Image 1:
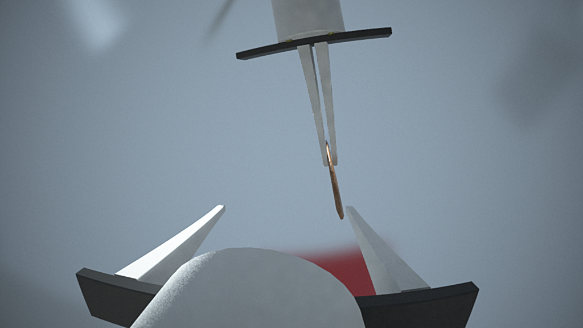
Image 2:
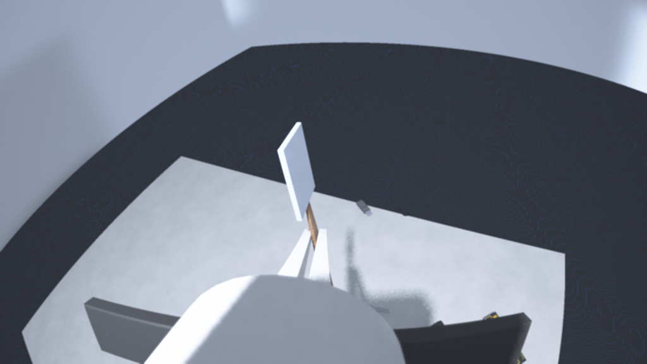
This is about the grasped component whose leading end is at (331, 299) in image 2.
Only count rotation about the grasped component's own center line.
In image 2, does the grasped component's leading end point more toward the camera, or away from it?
away
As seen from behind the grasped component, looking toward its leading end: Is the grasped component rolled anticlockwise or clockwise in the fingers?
clockwise
